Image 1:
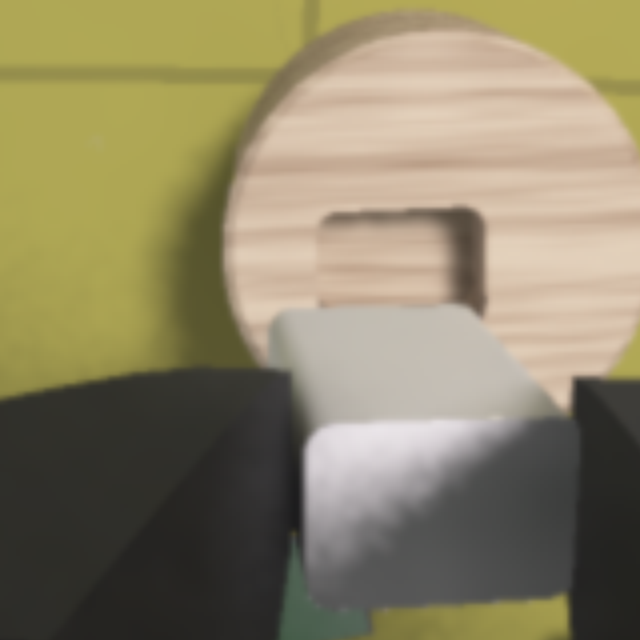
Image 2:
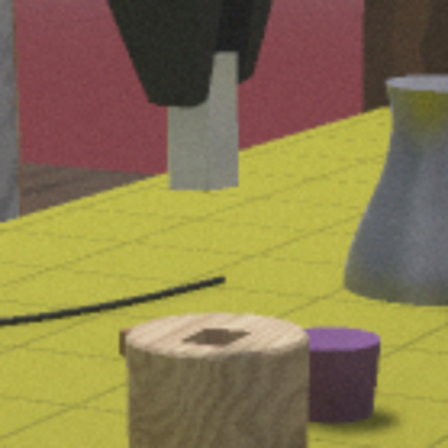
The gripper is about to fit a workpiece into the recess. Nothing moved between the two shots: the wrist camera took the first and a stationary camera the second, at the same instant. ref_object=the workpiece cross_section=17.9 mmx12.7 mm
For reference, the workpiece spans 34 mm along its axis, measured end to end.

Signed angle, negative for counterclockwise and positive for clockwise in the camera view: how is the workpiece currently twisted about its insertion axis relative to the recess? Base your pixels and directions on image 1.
2.7°
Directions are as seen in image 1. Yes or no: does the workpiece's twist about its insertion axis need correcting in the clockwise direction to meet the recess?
No
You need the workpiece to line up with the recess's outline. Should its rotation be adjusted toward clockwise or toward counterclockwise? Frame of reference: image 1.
It should be adjusted toward counterclockwise.
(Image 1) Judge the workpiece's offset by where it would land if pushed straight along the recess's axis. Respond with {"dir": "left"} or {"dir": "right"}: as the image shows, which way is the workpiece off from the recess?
{"dir": "left"}
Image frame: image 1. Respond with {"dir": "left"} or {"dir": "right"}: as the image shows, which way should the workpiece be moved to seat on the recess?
{"dir": "right"}
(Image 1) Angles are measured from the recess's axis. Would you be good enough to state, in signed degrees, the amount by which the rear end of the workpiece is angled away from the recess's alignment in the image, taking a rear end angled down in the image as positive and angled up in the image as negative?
-2.4°
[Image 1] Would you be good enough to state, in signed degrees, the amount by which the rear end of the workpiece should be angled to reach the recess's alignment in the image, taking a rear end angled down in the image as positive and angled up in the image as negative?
+2.4°
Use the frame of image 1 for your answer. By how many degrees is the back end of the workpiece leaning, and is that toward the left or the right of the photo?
4.2°, toward the right.
